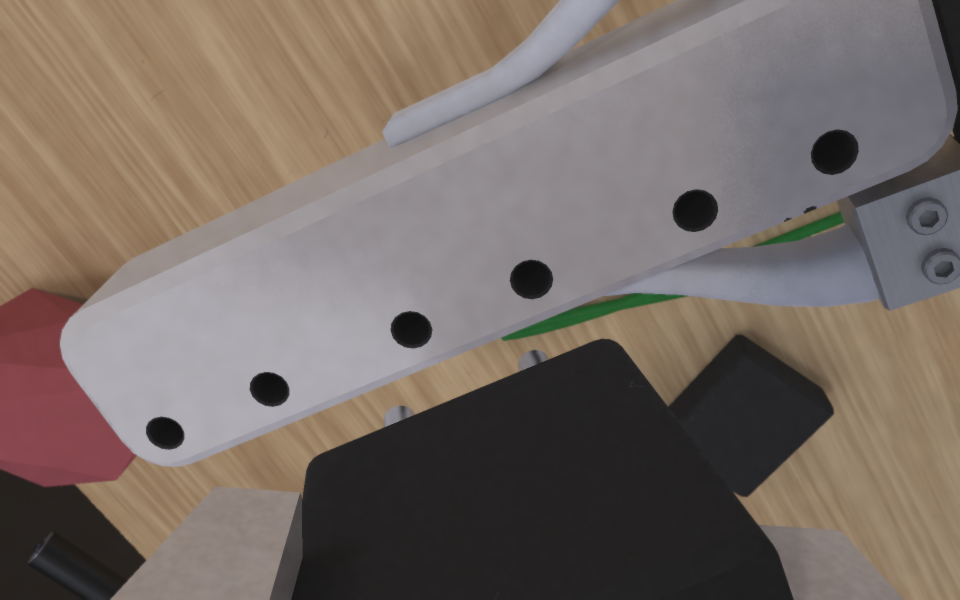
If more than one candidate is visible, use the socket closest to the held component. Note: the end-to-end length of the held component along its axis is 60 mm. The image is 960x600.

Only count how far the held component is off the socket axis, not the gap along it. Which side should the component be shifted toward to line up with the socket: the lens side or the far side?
the lens side
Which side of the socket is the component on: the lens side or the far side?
the far side
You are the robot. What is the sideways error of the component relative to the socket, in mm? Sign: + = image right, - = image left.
+0.8 mm
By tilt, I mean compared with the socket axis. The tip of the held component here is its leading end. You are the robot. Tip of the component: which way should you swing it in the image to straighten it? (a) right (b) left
a
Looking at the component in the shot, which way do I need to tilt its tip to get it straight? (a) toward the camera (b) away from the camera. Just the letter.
a
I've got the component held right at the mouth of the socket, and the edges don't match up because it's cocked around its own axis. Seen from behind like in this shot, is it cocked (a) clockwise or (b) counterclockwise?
a
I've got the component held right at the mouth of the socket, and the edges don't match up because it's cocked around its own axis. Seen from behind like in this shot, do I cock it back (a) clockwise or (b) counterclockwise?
b
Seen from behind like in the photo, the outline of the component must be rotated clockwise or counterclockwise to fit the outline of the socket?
counterclockwise
